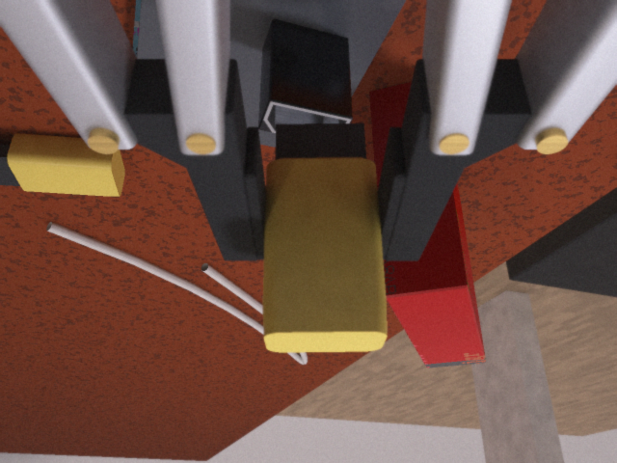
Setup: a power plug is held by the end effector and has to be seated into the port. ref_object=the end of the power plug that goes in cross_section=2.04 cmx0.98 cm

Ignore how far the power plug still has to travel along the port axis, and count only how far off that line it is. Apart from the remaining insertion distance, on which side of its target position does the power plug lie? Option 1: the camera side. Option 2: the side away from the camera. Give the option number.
1
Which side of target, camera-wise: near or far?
Near.
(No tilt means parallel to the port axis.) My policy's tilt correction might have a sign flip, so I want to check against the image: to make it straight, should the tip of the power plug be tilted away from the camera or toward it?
The tip should be tilted away from the camera.
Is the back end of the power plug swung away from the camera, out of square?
Yes
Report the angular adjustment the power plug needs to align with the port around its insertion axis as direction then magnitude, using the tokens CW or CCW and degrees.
CW 18
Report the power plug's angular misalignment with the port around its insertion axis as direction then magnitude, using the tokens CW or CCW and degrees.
CCW 18
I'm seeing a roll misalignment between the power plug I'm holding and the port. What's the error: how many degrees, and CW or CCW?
18° CCW
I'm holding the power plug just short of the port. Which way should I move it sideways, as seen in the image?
Left.
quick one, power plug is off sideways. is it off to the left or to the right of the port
to the right
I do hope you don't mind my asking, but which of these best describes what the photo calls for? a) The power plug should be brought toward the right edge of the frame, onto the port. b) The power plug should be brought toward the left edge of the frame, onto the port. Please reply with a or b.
b
